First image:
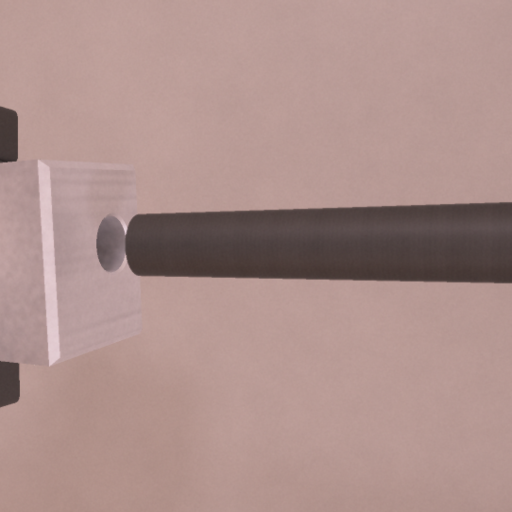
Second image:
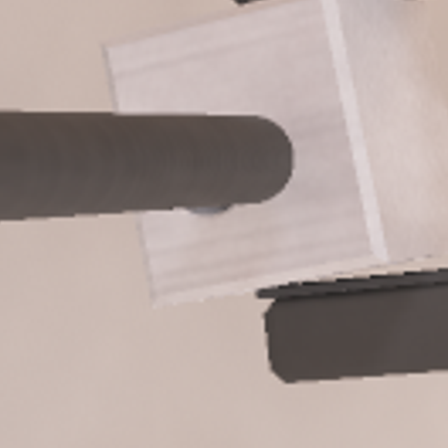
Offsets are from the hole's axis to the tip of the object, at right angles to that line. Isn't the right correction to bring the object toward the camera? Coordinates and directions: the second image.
No
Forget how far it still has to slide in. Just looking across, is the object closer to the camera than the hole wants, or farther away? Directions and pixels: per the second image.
closer
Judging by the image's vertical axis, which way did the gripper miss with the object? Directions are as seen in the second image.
Up
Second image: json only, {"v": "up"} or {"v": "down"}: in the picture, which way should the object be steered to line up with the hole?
{"v": "down"}
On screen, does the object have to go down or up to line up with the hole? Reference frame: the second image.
Down
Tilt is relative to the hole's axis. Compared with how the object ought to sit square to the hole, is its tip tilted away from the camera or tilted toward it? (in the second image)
Toward it
